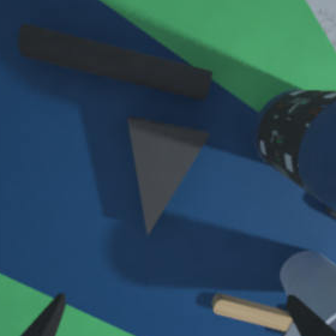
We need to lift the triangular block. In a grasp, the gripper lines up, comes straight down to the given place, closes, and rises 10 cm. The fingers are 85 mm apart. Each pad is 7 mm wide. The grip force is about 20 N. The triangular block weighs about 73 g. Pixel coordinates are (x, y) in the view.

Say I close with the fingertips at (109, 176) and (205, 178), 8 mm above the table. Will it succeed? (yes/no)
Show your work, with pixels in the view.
Way in: clear.
The fingers overlap it by 18 mm from their tips.
Width at the pads: 37 mm
Once gripped, the pads press on it about 20° from head-on.
Weight: about 73 g
Center of mass: (160, 163), 14 mm horizontally from the middle of where it's gripped
The pads can hold that.
Answer: yes
